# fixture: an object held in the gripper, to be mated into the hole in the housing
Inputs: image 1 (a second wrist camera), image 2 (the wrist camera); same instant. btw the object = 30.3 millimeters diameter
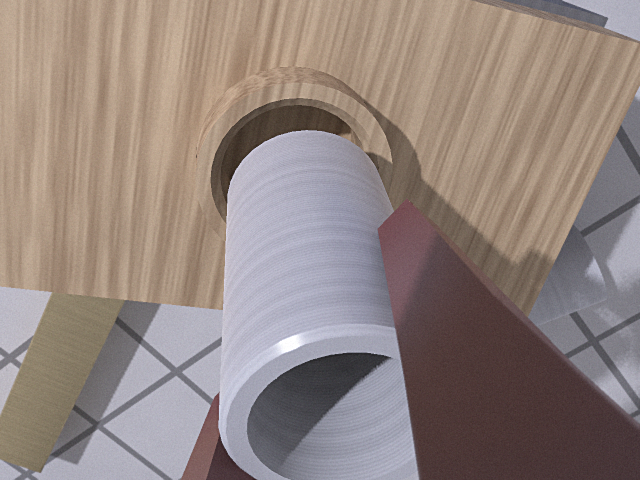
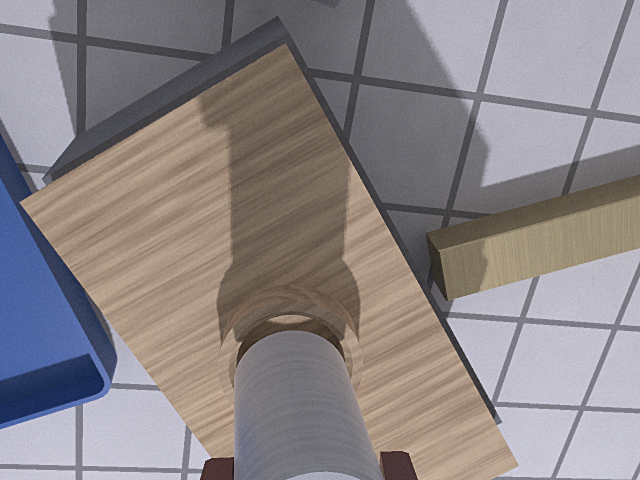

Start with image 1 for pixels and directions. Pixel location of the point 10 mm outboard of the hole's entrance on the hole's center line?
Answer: x=302, y=202
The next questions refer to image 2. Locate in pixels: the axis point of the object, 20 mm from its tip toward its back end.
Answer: x=298, y=426
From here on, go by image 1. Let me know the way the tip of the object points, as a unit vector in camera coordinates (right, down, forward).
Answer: [-0.10, -0.54, 0.83]
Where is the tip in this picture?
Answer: x=306, y=203
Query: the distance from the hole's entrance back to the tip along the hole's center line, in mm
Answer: 9
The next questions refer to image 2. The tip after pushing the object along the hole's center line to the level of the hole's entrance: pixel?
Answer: x=290, y=364
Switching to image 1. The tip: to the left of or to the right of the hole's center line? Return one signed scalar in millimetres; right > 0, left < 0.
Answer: +1
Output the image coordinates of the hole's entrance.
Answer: x=296, y=180
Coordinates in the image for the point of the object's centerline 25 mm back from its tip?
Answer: x=319, y=279
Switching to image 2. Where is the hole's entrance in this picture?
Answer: x=291, y=368
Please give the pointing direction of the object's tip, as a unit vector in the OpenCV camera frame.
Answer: [-0.13, -0.31, 0.94]
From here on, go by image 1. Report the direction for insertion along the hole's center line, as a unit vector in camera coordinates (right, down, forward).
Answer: [-0.15, -0.50, 0.85]
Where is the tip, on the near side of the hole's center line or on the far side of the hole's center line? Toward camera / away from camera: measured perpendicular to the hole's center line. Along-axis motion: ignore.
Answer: far side
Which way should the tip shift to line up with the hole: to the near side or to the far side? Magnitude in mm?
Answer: 1 mm to the near side
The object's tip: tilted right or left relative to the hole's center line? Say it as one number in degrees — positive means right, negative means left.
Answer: +3.5
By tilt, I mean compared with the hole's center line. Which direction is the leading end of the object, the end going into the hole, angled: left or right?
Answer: right
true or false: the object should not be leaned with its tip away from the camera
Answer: false
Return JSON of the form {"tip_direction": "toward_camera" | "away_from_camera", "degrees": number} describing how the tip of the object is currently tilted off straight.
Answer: {"tip_direction": "toward_camera", "degrees": 2.1}
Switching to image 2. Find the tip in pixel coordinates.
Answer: x=291, y=382
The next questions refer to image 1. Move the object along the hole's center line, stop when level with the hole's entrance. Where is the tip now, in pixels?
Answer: x=300, y=183
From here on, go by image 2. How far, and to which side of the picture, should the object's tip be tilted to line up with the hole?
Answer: 4.1° to the right
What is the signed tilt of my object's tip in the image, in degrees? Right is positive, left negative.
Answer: -4.1°
